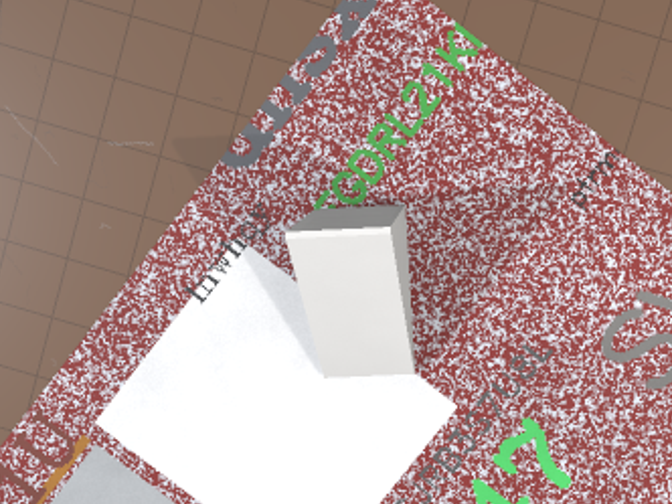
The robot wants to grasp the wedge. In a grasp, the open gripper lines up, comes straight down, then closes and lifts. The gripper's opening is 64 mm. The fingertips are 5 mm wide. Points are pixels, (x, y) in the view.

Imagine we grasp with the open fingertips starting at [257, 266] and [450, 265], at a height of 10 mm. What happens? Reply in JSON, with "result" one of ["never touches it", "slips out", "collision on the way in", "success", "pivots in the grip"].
{"result": "success"}
